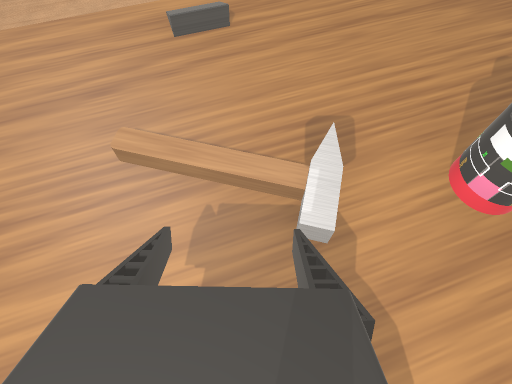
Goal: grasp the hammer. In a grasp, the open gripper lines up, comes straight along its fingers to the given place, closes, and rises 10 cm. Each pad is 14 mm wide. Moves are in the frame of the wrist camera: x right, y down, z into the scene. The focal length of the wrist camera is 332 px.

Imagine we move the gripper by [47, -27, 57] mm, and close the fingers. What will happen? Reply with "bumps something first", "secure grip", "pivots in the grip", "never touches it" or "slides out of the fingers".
secure grip

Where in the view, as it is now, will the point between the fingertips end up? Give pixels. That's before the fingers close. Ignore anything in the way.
[306, 188]

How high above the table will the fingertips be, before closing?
19 mm
